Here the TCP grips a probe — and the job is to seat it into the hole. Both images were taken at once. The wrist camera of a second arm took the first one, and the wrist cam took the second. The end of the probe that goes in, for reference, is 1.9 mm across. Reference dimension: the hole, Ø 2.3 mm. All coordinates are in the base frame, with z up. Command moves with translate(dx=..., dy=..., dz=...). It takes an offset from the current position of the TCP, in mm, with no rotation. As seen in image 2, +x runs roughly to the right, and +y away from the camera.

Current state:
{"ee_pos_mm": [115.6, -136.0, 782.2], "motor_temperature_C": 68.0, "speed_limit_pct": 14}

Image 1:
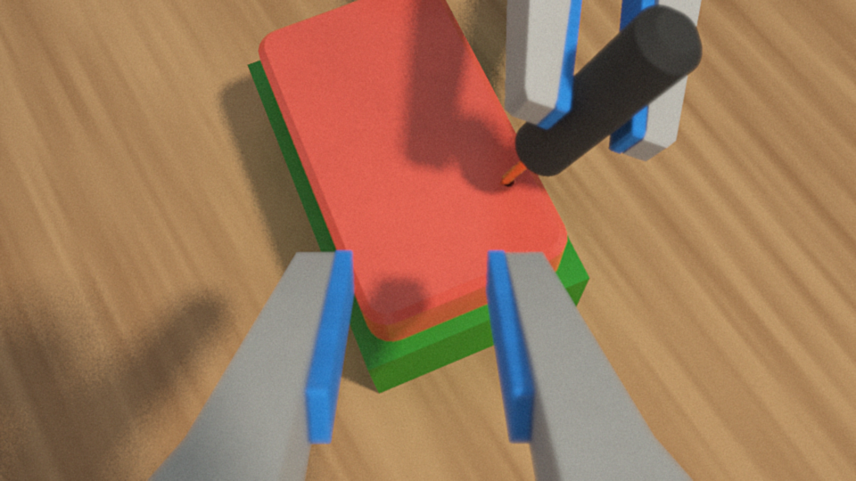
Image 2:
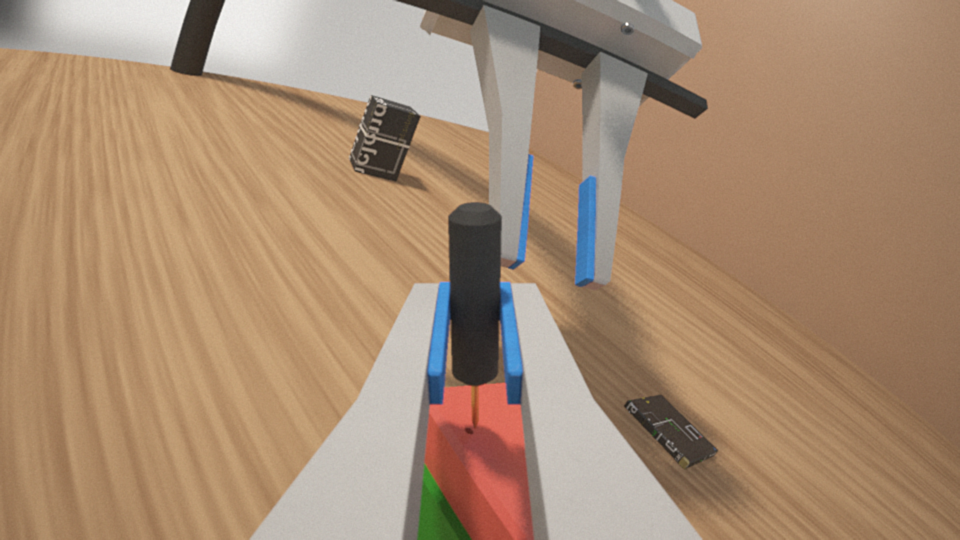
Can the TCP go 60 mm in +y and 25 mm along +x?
translate(dx=25.0, dy=60.0, dz=0.0)

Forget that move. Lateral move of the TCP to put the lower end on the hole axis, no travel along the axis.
translate(dx=-1.3, dy=-1.3, dz=0.0)

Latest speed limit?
14%
